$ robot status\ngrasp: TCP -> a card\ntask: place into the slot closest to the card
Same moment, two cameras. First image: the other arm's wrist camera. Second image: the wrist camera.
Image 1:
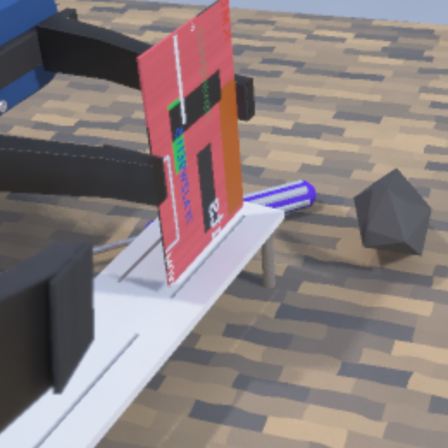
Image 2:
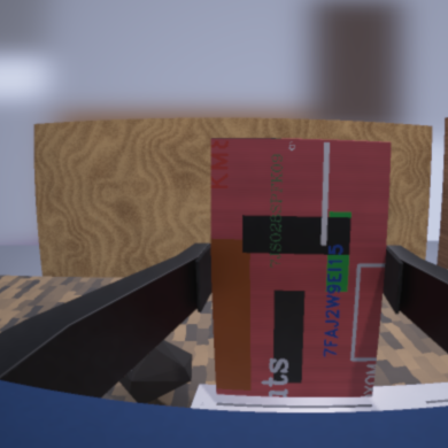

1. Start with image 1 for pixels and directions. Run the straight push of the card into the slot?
Yes. It's lined up and straight, so guide it straight in.

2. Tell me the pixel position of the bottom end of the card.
(208, 244)

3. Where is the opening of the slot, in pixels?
(209, 254)

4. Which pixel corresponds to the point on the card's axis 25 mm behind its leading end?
(202, 186)

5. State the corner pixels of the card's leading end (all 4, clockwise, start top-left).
(240, 207), (242, 208), (172, 285), (170, 284)

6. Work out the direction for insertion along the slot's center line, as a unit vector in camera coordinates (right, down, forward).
[0.04, 0.84, 0.54]

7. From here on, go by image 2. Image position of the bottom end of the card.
(294, 397)

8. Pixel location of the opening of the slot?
(294, 406)

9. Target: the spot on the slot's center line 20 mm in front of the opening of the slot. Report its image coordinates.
(295, 357)

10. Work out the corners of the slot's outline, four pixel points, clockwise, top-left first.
(218, 402), (370, 404), (371, 406), (217, 405)

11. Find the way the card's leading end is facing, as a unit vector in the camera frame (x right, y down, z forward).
[-0.02, 0.99, 0.16]

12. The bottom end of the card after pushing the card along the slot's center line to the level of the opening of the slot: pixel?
(294, 407)

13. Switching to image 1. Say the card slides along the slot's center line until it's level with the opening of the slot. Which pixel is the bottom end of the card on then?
(209, 253)

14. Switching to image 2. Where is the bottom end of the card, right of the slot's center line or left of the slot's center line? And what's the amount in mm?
0.1 mm left
